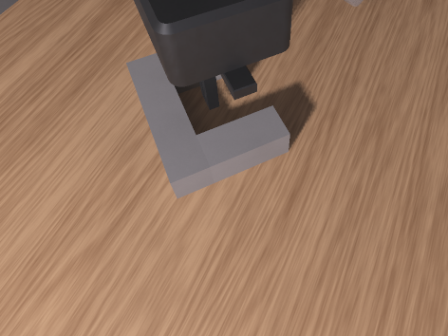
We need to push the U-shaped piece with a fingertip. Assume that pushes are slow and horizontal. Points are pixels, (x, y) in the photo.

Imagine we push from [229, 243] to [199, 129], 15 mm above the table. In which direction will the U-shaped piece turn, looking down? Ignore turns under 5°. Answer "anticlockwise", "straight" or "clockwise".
straight

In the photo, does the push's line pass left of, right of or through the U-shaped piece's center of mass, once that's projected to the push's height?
Through it

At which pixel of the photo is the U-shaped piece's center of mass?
[195, 109]
